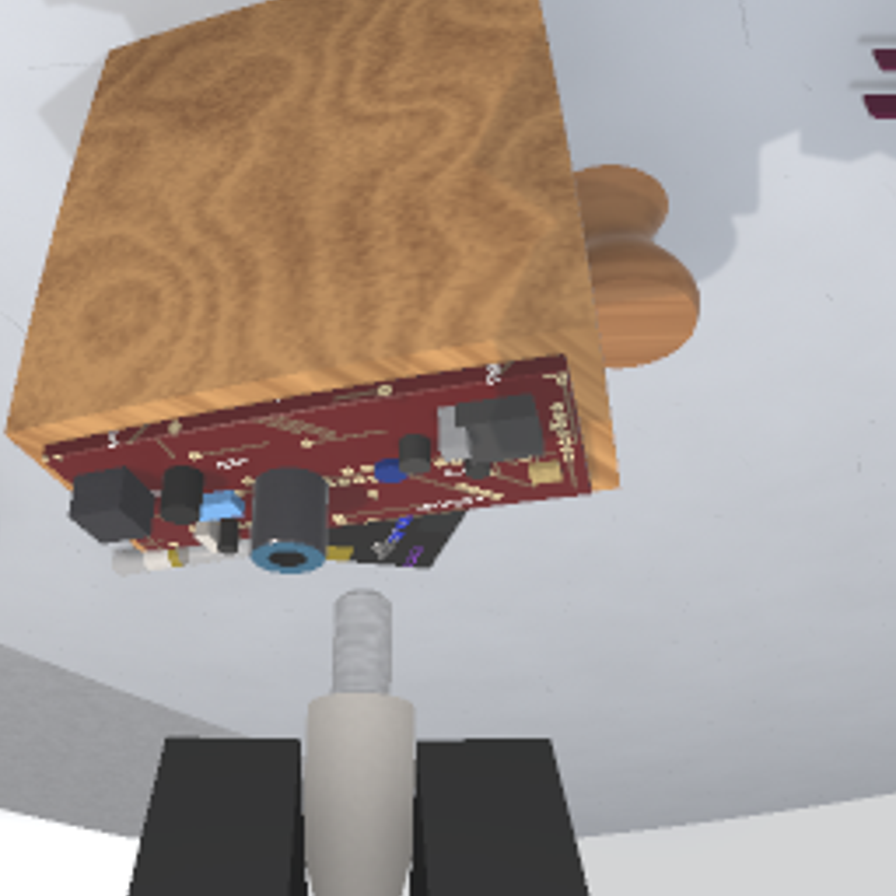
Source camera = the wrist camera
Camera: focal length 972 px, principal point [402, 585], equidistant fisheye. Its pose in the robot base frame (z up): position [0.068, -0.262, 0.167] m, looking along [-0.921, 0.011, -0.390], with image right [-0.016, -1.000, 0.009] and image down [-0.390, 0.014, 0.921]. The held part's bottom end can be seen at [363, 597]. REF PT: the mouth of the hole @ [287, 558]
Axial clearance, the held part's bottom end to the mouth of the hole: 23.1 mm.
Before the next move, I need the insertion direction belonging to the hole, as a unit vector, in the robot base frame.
[0.00, 0.00, -1.00]
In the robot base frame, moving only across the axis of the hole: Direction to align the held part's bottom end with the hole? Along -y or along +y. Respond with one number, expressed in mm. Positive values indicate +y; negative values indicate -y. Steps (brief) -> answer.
Move right ≈ -8.9 mm, along [-0.11, -0.99, 0.00]
Move to the far side ≈ 42.5 mm, along [-0.99, 0.11, 0.00]
y: -8.9 × -0.99 + 42.5 × 0.11 = 13.5 mm
=> 13.5
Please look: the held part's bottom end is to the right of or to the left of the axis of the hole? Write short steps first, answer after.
Tip at [363, 597], hole at [287, 558]
Gap along the axis ≈ 23.1 mm
Pushed straight in, it lands at [365, 395]
Its miss has a component of 70.6 px right
Scale that way ≈ 7.97 px/mm
Offset = 70.6 / 7.97 = 8.9 mm
=> right
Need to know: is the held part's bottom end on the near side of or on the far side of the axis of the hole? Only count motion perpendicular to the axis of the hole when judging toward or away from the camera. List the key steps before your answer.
Tip at [363, 597], hole at [287, 558]
Gap along the axis ≈ 23.1 mm
Pushed straight in, it lands at [365, 395]
Its miss has a component of 162.0 px to the near side
Scale that way ≈ 3.81 px/mm
Offset = 162.0 / 3.81 = 42.5 mm
=> near side
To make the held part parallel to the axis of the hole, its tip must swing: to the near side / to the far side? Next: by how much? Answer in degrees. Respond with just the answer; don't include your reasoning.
0°
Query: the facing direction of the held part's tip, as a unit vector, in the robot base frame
[0.00, -0.02, -1.00]
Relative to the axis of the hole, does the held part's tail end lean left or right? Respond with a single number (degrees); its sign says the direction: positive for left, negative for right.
1
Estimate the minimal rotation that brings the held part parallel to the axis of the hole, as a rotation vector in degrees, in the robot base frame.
[1, 0, 0]
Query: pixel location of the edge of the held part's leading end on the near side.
[364, 589]
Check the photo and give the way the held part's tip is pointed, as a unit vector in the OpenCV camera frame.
[0.01, -0.92, 0.39]
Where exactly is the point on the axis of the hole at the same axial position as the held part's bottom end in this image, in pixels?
[282, 713]
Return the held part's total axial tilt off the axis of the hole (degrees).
1°
